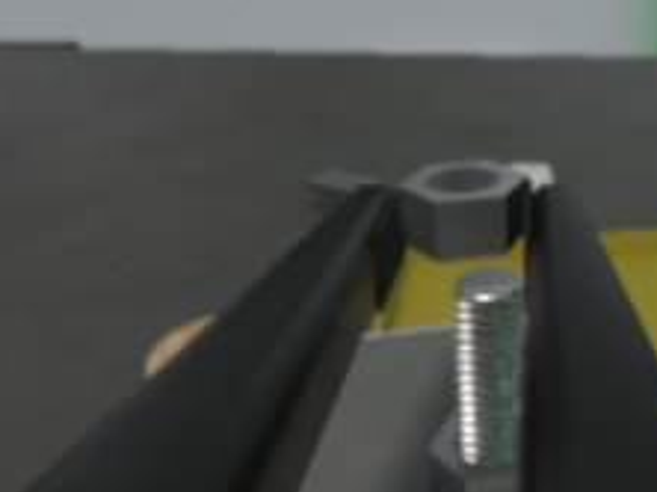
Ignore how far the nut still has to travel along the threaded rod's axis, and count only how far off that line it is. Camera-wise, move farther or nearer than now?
Nearer

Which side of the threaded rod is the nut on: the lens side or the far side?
the far side

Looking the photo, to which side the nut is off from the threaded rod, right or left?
Left
